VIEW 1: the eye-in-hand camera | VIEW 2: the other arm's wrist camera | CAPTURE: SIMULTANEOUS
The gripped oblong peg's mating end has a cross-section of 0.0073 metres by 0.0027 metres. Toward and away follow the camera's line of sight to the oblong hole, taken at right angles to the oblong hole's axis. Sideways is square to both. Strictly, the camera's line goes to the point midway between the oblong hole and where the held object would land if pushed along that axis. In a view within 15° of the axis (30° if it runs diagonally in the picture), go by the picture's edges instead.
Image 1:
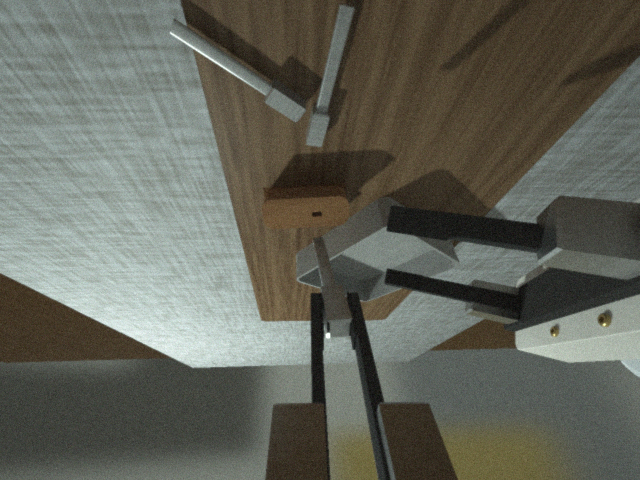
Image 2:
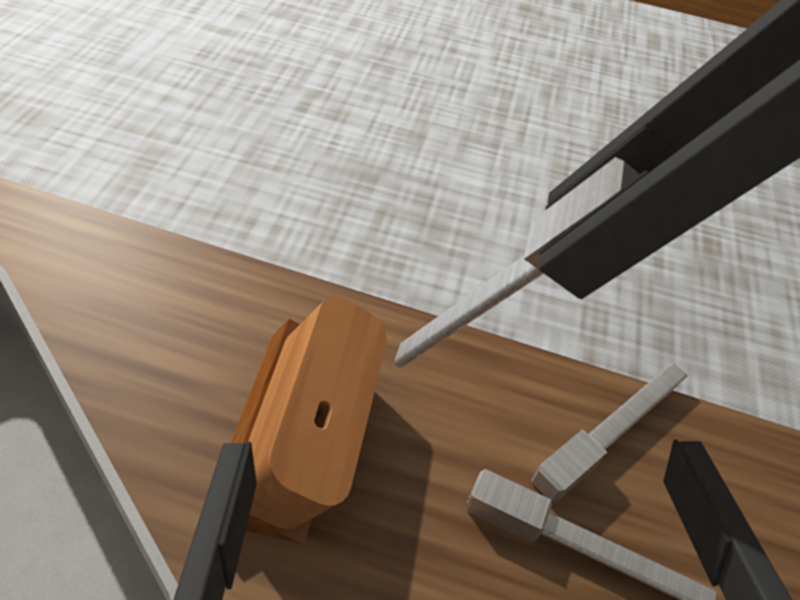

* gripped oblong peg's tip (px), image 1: (318, 239)
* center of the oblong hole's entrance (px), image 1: (317, 214)
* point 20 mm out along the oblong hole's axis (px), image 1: (317, 226)
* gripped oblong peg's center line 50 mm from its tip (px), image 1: (330, 290)
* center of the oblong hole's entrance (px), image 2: (323, 414)
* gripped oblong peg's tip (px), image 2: (401, 355)
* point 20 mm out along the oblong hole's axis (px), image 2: (359, 386)
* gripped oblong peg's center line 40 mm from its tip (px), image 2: (506, 283)
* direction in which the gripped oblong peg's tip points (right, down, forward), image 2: [-0.52, 0.42, 0.74]
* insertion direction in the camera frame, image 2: [-0.55, 0.48, 0.68]
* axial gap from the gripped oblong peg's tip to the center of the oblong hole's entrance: 39 mm
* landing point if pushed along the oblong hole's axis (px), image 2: (324, 413)
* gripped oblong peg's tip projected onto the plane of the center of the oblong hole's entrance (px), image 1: (316, 213)
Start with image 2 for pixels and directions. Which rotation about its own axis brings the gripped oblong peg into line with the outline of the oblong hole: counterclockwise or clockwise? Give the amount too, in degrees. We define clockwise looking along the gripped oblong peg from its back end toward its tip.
counterclockwise, 3 deg
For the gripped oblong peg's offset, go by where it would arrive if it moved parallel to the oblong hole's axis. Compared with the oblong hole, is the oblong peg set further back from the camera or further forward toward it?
Further back
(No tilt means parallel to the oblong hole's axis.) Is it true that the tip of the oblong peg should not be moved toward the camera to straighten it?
No
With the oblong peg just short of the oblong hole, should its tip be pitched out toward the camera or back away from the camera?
Out toward the camera
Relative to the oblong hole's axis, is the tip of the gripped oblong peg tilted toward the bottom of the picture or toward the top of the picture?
up
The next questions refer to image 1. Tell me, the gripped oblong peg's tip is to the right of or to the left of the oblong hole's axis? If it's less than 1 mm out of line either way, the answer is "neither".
neither
